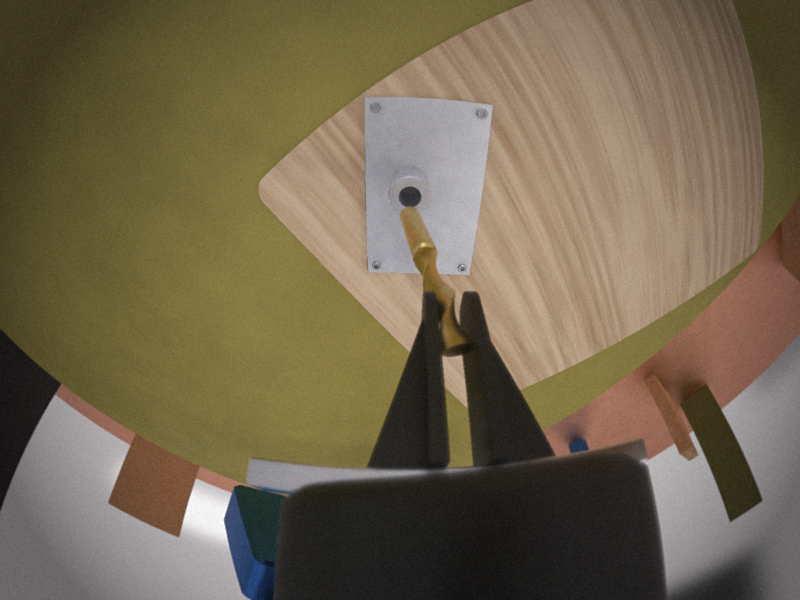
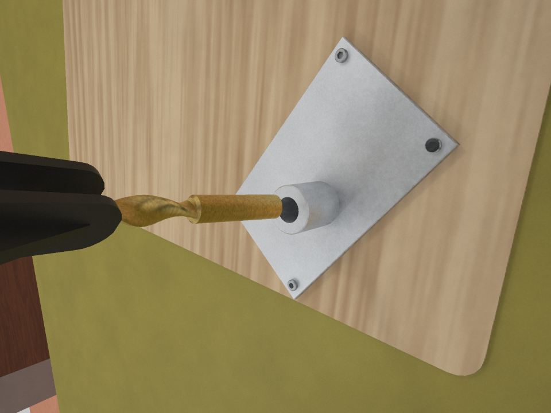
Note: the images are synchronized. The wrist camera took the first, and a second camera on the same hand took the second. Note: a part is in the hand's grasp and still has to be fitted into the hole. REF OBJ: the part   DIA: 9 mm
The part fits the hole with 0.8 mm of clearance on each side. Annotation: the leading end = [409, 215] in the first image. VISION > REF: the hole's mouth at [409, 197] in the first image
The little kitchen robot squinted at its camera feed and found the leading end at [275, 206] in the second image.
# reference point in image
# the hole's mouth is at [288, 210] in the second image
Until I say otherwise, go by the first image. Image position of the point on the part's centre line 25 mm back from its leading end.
[419, 240]
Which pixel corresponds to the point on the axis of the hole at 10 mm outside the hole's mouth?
[410, 204]
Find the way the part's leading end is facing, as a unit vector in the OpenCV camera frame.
[-0.13, -0.62, 0.77]
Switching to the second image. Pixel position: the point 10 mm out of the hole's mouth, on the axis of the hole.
[271, 213]
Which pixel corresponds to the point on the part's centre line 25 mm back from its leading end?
[220, 208]
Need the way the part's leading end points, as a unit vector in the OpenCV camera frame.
[0.72, -0.02, 0.69]
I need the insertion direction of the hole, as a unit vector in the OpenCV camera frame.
[0.66, -0.12, 0.74]
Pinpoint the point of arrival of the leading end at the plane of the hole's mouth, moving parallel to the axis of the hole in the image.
[294, 203]
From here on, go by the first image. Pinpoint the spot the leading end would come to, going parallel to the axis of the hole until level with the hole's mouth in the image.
[409, 206]
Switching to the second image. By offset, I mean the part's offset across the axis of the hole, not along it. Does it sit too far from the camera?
No.
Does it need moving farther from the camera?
Yes.
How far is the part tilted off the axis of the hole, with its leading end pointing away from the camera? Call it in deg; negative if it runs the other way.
-4
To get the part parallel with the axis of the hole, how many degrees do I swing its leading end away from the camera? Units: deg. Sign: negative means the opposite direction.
4
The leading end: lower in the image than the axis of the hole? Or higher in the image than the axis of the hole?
higher
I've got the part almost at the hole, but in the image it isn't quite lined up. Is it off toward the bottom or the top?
top
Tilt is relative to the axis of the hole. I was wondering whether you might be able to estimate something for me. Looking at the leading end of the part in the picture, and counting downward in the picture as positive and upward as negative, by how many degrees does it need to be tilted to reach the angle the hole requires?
-6°
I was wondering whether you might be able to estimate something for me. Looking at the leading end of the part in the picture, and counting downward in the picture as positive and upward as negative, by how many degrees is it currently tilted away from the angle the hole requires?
+6°
